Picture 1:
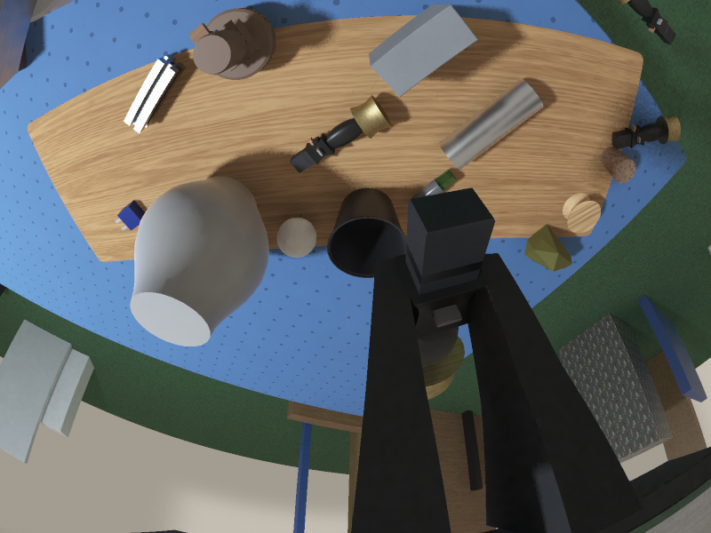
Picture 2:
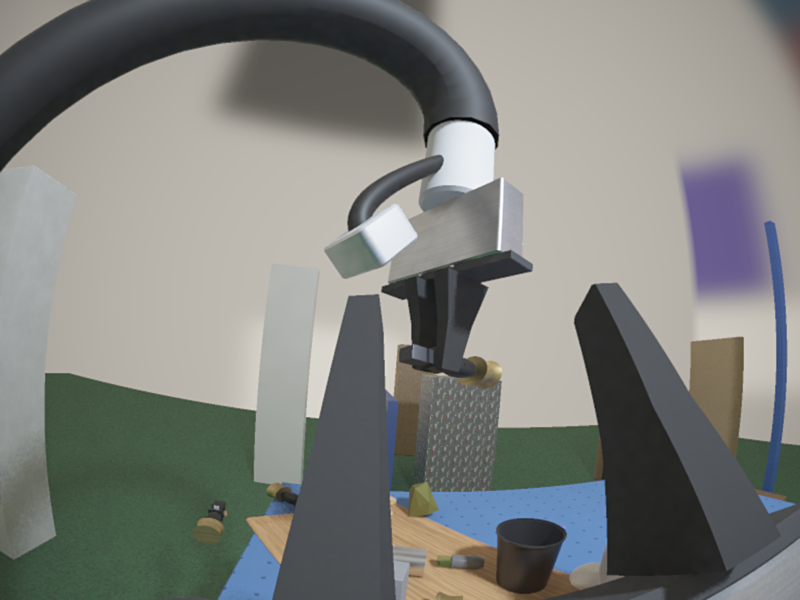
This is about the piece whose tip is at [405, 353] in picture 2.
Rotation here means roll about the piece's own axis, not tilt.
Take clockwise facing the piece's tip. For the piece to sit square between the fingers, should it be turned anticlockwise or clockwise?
clockwise
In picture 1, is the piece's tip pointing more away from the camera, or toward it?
toward
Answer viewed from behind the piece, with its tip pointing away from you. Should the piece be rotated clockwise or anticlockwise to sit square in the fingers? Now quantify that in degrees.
10.6 degrees anticlockwise
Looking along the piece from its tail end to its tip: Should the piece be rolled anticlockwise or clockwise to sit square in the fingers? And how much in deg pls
10.6 degrees anticlockwise
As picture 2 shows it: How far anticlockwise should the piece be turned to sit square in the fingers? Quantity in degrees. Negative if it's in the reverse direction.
-10.6
